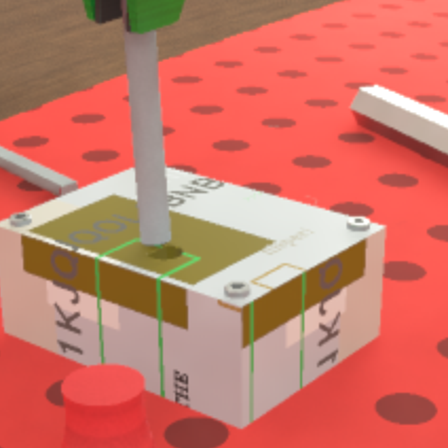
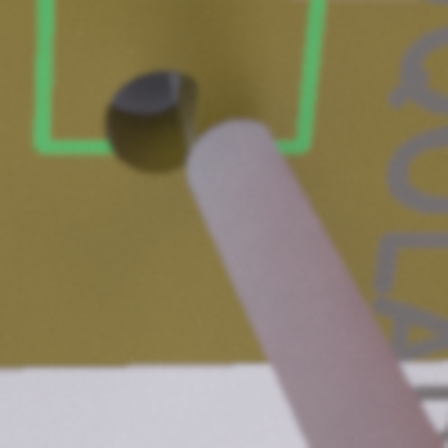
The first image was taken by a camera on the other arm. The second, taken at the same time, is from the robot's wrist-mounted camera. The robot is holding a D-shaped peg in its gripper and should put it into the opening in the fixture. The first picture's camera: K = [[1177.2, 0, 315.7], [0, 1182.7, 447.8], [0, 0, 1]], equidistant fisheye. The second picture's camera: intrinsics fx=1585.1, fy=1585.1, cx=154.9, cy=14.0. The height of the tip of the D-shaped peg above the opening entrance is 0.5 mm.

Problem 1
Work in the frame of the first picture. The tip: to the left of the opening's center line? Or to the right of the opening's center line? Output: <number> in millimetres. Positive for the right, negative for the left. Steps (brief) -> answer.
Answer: Tip at x=156, y=241, opening at x=165, y=252
Gap along the axis ≈ 0.5 mm
Pushed straight in, it lands at x=156, y=242
Its miss has a component of 9.0 px to the left
Scale that way ≈ 3.77 px/mm
Offset = 9.0 / 3.77 = 2.4 mm
Answer: -2.4
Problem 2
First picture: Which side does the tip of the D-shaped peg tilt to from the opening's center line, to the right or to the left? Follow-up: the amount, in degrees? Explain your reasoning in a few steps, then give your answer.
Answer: Tip at x=156, y=241
50 mm back along its center line: x=141, y=55
If it were straight, that would be at x=151, y=58
The difference has a component of 10.1 px to the left
At about 3.96 px/mm, that's 10.1 / 3.96 = 2.6 mm
Its tail end leans asin(2.6 / 50) = 3° that way, so its tip points to the right
Answer: 3 degrees right
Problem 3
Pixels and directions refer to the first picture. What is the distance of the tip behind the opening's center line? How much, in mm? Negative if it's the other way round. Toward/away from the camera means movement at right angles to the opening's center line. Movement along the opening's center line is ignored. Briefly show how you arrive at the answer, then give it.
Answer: The first picture: tip at x=156, y=241, opening at x=165, y=252
The second picture: tip at x=234, y=162, opening at x=161, y=123
Let g be the gap along the axis, d the offset away from the first picture's camera, and s the offset to the right in the first picture
s ≈ -2.4 mm
In the first picture it looks 3.1 mm out along the axis: 0.92 g + 0.39 d = 3.1
In the second picture it looks 4.6 mm out along the axis: 0.46 g + 0.8 d + 0.39 s = 4.6
Solving: g = 0.6 mm, d = 6.6 mm
Answer: 6.6
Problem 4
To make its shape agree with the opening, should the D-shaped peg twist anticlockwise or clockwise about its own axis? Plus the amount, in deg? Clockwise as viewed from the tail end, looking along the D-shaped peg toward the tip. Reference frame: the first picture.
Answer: 1 degree clockwise
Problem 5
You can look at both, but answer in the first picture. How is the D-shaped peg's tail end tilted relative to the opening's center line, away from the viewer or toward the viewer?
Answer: Away
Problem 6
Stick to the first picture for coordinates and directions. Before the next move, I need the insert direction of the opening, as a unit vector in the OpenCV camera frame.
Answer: [-0.03, 0.84, 0.54]
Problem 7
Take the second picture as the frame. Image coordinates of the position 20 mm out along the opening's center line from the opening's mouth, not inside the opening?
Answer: x=193, y=250
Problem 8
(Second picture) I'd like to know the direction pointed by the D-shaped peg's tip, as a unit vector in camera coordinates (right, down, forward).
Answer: [-0.21, -0.41, 0.89]
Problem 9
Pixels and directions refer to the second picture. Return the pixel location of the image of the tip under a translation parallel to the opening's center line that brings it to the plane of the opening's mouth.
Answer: x=233, y=159
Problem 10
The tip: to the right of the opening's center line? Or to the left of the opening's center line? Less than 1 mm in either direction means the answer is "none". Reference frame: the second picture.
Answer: Right
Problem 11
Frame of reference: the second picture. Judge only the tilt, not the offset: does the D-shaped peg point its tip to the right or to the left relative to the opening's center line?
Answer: Left
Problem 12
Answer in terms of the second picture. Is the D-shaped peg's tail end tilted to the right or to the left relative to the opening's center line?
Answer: Right
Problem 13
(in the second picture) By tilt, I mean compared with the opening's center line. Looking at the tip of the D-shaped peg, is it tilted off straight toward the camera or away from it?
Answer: Toward
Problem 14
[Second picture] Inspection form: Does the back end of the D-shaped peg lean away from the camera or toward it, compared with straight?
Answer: The back end leans 4° away from the camera.
